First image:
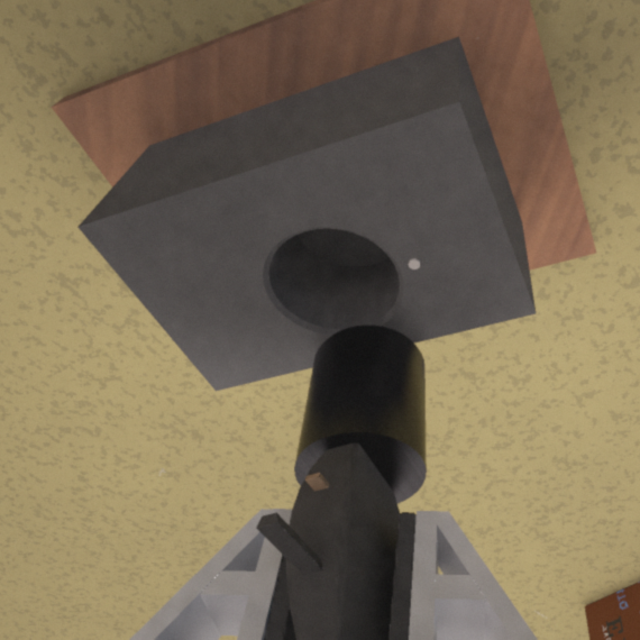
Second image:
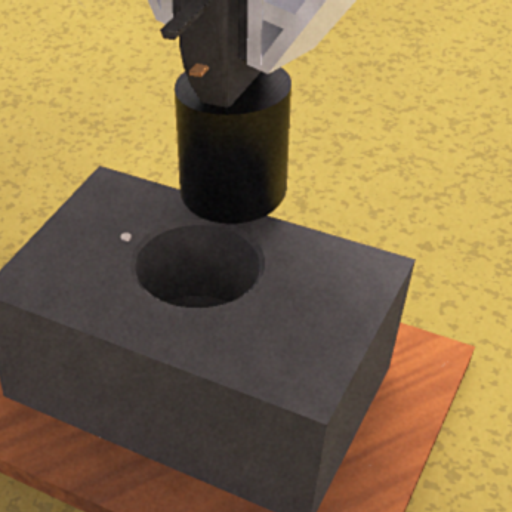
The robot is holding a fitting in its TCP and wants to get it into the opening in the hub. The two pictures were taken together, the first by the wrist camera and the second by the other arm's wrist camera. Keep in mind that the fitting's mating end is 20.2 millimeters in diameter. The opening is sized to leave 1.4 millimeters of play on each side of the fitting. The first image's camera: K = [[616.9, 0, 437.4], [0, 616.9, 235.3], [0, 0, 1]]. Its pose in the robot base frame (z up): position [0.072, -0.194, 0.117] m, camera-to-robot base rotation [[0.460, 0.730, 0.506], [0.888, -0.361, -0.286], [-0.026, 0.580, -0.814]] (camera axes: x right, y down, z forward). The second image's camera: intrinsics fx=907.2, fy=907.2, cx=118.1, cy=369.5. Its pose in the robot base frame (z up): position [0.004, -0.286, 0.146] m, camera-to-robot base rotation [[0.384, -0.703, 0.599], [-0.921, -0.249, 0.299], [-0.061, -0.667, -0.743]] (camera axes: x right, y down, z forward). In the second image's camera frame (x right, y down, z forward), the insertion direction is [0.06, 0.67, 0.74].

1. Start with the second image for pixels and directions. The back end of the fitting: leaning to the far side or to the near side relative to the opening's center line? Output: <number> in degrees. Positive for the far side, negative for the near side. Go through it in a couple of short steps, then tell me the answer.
If it were straight, the fitting would be seen about 53° from end-on
It's seen about 55° from end-on
Its back end leans 55 - 53 = 2° to the far side, so its leading end points to the near side
Answer: 2
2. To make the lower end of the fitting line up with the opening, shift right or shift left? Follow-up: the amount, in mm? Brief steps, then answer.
Leading end at (233, 193), opening at (197, 261)
Gap along the axis ≈ 4.3 mm
Pushed straight in, it lands at (232, 211)
Its miss has a component of 33.6 px right
Scale that way ≈ 5.3 px/mm
Offset = 33.6 / 5.3 = 6.3 mm
Answer: 6.3 mm left
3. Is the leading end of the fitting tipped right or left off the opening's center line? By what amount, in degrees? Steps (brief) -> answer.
Leading end at (233, 193)
30 mm back along its center line: (232, 44)
If it were straight, that would be at (239, 47)
The difference has a component of 6.8 px left
At about 6.03 px/mm, that's 6.8 / 6.03 = 1.1 mm
Its back end leans asin(1.1 / 30) = 2° that way, so its leading end points right
Answer: 2 deg right
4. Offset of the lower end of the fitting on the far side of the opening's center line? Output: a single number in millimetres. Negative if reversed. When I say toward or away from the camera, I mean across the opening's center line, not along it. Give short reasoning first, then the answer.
The second image: leading end at (233, 193), opening at (197, 261)
The first image: leading end at (370, 363), opening at (333, 285)
Let g be the gap along the axis, d the offset away from the second image's camera, and s the offset to the right in the second image
s ≈ 6.3 mm
In the second image it looks 12.8 mm out along the axis: 0.75 g + 0.66 d - 0.02 s = 12.8
In the first image it looks 9.9 mm across the axis (right is positive): 0.88 d - 0.48 s = 9.9
Solving: g = 4.3 mm, d = 14.7 mm
Answer: 14.7
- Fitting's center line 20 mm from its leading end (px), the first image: (362, 458)
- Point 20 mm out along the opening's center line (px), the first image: (311, 371)
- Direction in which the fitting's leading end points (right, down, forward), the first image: [-0.03, -0.58, 0.81]
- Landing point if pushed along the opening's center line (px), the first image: (372, 346)
